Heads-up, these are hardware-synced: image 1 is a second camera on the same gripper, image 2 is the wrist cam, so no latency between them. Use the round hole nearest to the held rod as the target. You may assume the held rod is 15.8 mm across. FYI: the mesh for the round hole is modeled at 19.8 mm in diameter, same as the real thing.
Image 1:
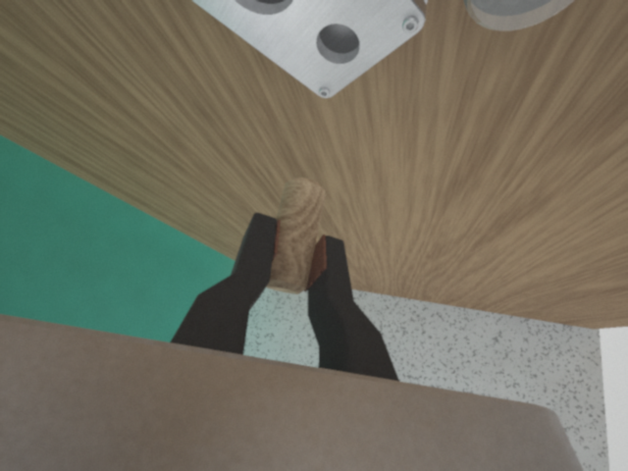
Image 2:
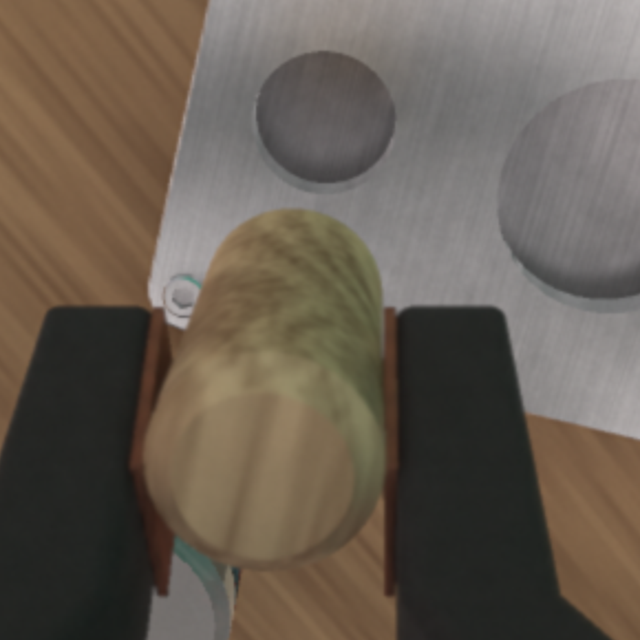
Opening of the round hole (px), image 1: [337, 45]
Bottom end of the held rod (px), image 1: [306, 185]
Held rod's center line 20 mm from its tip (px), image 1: [294, 235]
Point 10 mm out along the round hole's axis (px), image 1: [333, 62]
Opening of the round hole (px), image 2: [324, 124]
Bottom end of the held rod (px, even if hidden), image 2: [295, 287]
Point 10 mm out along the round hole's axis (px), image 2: [321, 139]
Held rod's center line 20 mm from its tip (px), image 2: [281, 366]
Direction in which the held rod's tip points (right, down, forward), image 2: [0.00, -0.35, 0.94]
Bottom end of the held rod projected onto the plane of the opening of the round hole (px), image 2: [323, 130]
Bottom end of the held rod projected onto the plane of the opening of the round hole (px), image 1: [338, 43]
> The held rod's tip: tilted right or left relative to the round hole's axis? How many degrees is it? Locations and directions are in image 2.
0°
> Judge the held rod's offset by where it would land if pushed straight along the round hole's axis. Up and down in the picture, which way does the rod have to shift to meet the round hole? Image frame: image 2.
Up
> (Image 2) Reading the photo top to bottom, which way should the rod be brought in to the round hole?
Toward the top
